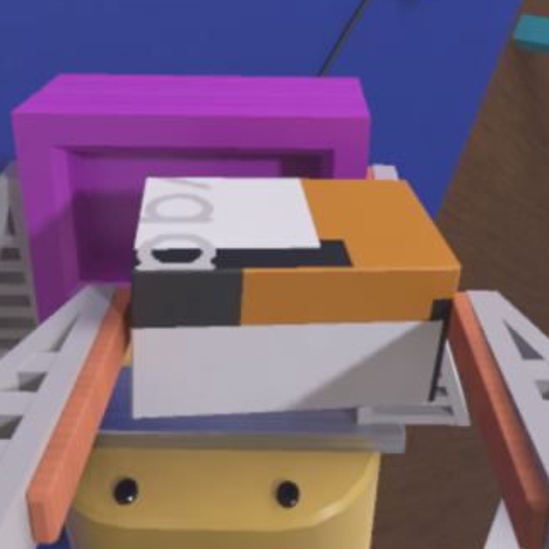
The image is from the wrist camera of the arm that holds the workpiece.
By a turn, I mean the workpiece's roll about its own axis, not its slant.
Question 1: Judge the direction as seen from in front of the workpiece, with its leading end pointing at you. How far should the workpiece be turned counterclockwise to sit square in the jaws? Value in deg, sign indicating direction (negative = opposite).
-4.1
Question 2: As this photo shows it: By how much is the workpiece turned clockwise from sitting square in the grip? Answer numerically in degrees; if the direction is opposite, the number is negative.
4.1
